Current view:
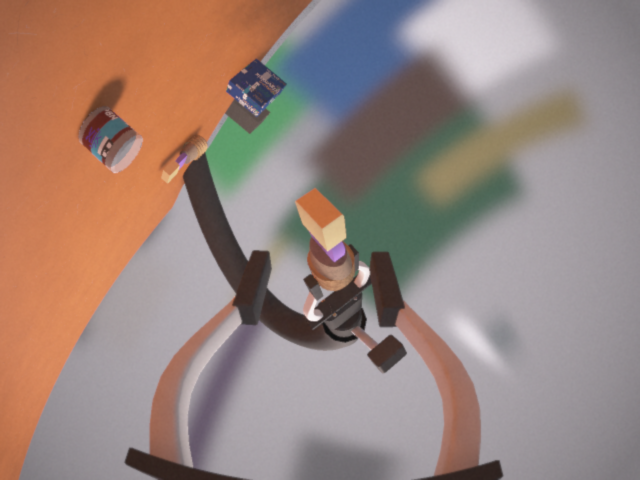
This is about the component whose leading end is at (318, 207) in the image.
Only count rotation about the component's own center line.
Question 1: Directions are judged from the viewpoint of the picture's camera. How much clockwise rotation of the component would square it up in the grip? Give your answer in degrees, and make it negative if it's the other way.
0
